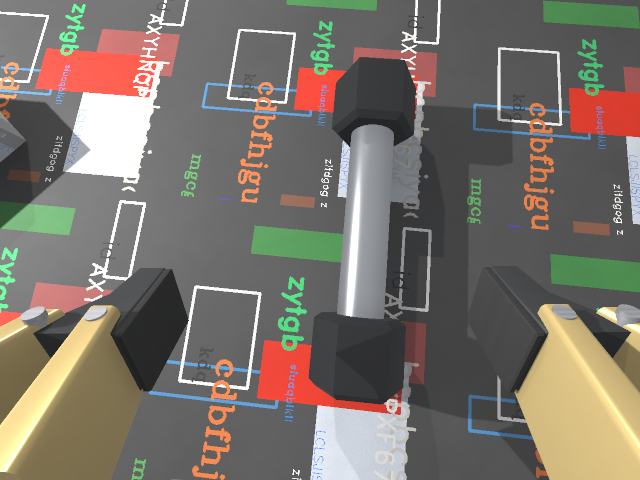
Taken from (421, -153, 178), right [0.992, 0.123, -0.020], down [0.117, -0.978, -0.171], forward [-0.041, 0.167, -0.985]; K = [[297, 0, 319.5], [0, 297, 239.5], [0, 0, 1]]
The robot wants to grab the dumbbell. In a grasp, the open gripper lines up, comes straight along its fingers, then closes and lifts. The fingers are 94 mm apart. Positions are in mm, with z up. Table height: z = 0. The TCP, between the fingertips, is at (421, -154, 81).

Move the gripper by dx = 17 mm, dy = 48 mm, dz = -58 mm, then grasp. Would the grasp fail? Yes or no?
No

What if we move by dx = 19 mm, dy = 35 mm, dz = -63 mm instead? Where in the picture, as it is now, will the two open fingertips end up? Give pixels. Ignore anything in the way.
(283, 234) and (454, 233)

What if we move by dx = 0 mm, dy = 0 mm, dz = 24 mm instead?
(134, 296) and (522, 294)
